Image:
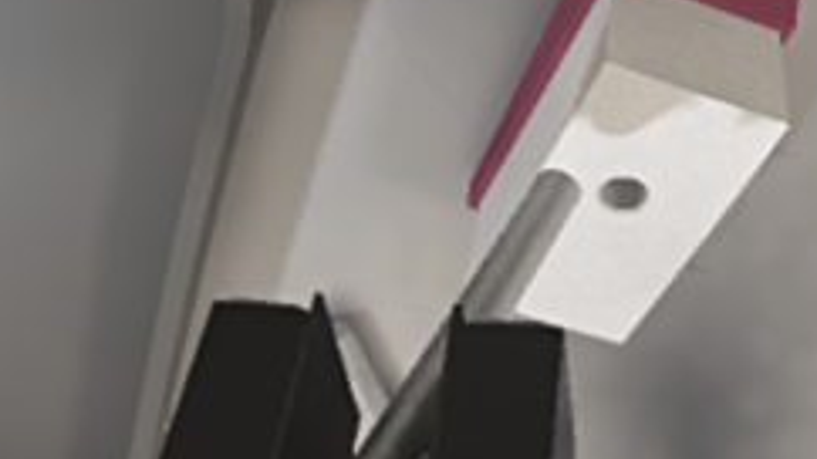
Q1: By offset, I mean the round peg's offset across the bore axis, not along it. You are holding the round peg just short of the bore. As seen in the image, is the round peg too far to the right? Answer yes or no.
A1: No
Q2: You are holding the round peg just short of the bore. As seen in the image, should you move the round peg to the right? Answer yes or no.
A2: Yes
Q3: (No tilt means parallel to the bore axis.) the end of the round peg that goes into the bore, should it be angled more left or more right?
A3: left
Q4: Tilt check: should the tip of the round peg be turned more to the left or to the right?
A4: left
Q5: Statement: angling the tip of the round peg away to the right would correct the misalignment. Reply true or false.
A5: false
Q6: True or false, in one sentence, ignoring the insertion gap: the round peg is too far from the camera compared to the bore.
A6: False, it is not too far from the camera.
